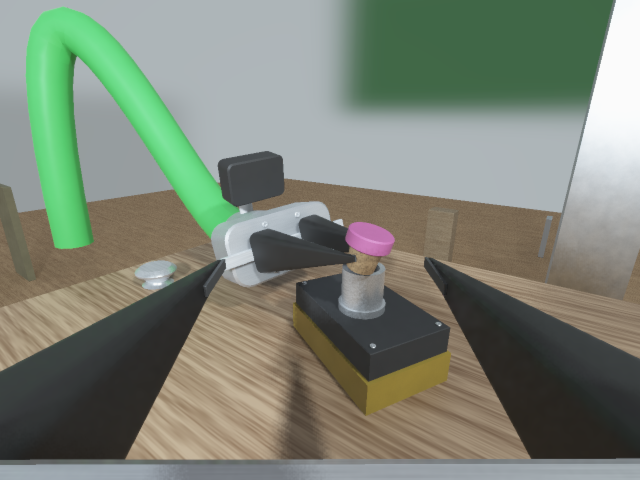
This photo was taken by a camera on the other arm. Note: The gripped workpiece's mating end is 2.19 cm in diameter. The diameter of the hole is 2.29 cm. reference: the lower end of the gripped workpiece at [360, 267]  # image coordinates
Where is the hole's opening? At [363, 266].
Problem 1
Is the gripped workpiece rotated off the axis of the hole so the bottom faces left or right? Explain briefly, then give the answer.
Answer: Bottom at [360, 267]
20 mm back along its center line: [368, 241]
If it were straight, that would be at [361, 239]
The difference has a component of 7.4 px right
At about 1.55 px/mm, that's 7.4 / 1.55 = 4.8 mm
Its top leans asin(4.8 / 20) = 14° that way, so its bottom points left
=> left
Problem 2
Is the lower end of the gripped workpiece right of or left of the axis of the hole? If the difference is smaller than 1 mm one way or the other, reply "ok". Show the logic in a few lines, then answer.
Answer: Bottom at [360, 267], hole at [363, 266]
Gap along the axis ≈ 4.9 mm
Pushed straight in, it lands at [359, 274]
Its miss has a component of 3.5 px left
Scale that way ≈ 1.45 px/mm
Offset = 3.5 / 1.45 = 2.4 mm
=> left
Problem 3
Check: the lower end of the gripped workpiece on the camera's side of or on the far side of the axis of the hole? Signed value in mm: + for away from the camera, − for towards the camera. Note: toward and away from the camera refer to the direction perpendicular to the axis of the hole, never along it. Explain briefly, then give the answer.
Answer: Bottom at [360, 267], hole at [363, 266]
Gap along the axis ≈ 4.9 mm
Pushed straight in, it lands at [359, 274]
Its miss has a component of 7.5 px towards the camera
Scale that way ≈ 0.57 px/mm
Offset = 7.5 / 0.57 = 13.2 mm
=> -13.2
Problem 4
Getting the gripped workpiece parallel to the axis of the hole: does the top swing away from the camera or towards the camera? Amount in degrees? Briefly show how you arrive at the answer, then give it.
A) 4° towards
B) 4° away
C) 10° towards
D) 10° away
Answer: Bottom at [360, 267]
20 mm back along its center line: [368, 241]
If it were straight, that would be at [361, 239]
The difference has a component of 0.7 px towards the camera
At about 0.48 px/mm, that's 0.7 / 0.48 = 1.5 mm
Its top leans asin(1.5 / 20) = 4° that way, so its bottom points away from the camera
=> B
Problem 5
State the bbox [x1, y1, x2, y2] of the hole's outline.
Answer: [347, 260, 379, 273]
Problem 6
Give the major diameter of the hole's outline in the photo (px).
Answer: 32
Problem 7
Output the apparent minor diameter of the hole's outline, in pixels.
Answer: 12
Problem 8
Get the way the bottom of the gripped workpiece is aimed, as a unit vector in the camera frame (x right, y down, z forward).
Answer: [-0.24, 0.88, 0.41]
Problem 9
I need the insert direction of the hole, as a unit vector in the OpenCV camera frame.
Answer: [-0.01, 0.95, 0.32]
